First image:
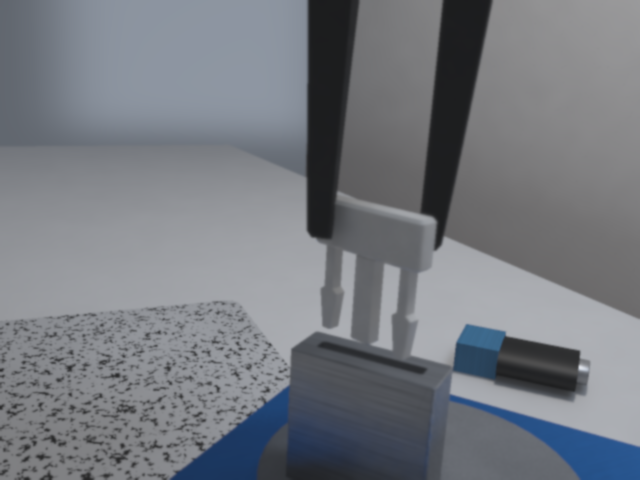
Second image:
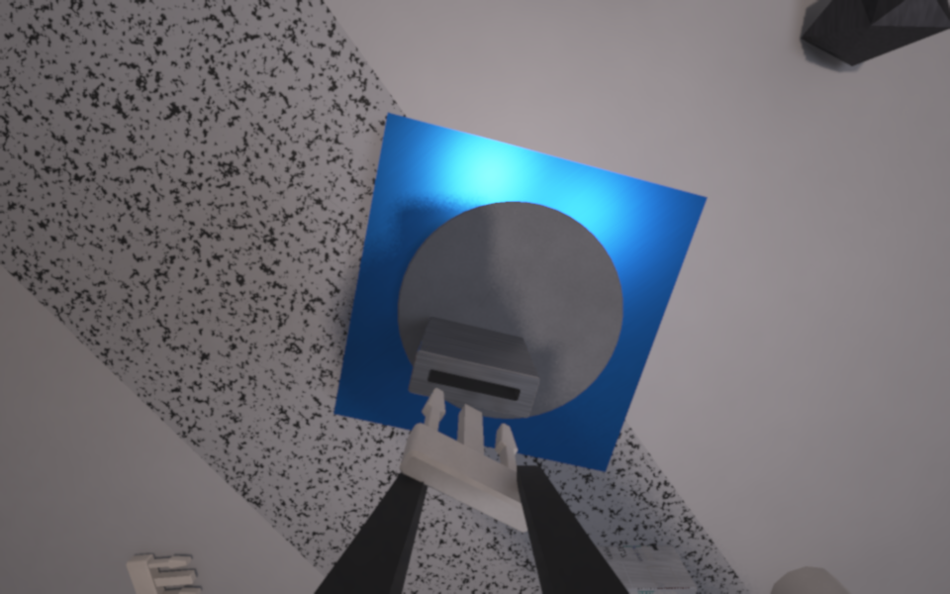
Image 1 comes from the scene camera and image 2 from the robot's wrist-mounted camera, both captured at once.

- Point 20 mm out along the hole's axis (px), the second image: (474, 413)
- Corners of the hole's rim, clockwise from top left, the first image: (315, 346), (323, 340), (428, 368), (422, 375)
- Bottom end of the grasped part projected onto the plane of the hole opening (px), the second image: (470, 401)
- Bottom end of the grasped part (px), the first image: (364, 340)
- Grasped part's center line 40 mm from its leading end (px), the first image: (374, 206)
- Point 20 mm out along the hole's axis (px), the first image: (375, 295)
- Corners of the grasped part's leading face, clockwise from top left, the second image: (435, 387), (510, 427), (504, 436), (429, 397)
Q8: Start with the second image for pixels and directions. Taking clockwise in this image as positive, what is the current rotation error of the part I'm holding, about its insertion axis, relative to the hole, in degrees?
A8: +17°
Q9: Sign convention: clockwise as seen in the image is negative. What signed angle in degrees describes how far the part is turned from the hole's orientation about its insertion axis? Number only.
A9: -17
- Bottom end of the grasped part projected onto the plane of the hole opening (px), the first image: (362, 365)
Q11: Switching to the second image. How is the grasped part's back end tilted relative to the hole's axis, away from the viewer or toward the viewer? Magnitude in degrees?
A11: 0°
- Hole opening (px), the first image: (370, 357)
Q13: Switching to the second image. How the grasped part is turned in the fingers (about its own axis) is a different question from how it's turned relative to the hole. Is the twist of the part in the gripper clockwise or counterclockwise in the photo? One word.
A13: clockwise
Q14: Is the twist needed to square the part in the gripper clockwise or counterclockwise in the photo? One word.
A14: counterclockwise
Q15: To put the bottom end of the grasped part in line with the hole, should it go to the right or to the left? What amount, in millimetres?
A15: Right, 1.4 mm
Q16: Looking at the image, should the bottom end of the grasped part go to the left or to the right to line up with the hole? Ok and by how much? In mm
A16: Right, 1.4 mm
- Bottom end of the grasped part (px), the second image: (470, 412)
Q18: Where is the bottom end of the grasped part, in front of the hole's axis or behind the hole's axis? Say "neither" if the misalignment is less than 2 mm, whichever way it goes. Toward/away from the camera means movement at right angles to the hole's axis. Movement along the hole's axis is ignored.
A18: Behind
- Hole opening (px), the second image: (474, 385)
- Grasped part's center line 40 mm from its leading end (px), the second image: (470, 495)
